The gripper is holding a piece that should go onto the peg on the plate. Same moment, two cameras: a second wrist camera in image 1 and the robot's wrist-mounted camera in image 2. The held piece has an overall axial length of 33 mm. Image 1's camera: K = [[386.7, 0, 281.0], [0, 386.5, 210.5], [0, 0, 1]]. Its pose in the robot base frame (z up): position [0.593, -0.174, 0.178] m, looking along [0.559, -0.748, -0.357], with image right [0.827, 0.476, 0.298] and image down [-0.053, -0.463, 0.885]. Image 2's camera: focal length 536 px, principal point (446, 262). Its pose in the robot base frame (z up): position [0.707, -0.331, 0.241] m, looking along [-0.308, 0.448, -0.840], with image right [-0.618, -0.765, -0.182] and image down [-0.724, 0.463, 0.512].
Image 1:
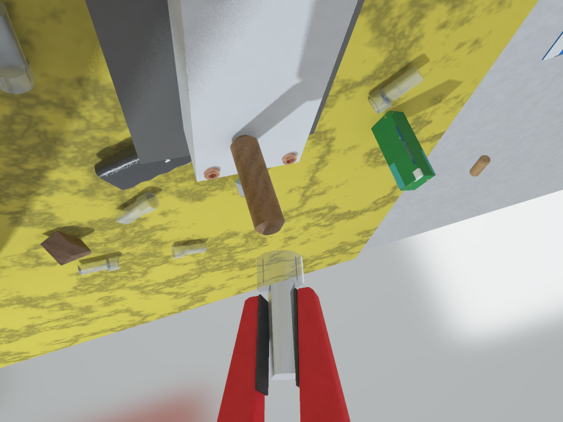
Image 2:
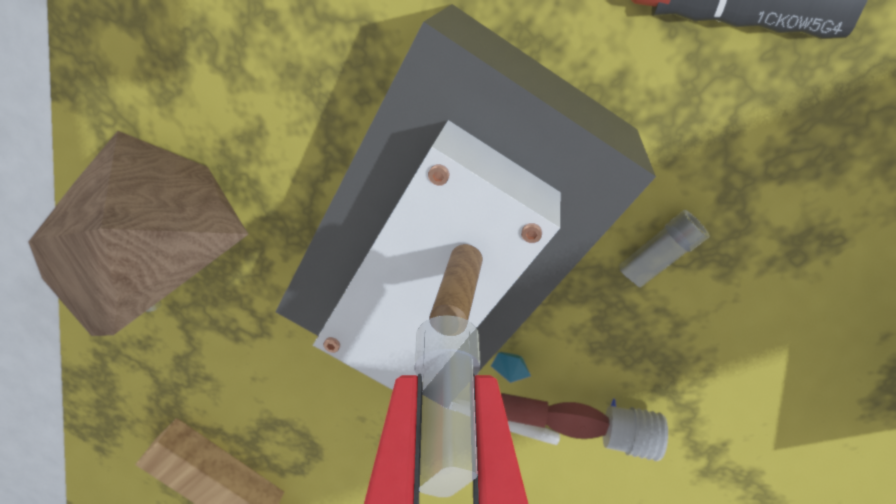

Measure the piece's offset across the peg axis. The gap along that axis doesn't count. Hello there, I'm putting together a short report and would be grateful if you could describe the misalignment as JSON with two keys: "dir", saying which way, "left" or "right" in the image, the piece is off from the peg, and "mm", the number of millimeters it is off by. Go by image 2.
{"dir": "right", "mm": 0.7}
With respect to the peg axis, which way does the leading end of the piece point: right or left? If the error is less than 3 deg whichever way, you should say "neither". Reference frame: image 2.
left
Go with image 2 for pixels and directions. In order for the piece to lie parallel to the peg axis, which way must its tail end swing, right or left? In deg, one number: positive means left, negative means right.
13
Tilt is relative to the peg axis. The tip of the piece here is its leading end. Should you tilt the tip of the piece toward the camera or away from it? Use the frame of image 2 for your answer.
away
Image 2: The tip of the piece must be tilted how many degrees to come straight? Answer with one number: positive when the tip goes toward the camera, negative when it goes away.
-11°
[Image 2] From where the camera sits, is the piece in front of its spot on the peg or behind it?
in front
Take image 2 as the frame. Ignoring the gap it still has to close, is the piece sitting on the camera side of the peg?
Yes
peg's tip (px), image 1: (271, 231)
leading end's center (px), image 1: (279, 259)
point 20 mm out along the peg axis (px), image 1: (292, 294)
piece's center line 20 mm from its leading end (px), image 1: (282, 325)
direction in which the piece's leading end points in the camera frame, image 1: [-0.05, -0.86, 0.50]
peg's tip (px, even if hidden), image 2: (446, 325)
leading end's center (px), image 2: (447, 334)
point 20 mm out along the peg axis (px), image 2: (429, 383)
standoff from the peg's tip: 7.9 mm
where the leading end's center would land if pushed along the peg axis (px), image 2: (453, 313)
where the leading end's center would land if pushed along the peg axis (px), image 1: (271, 235)
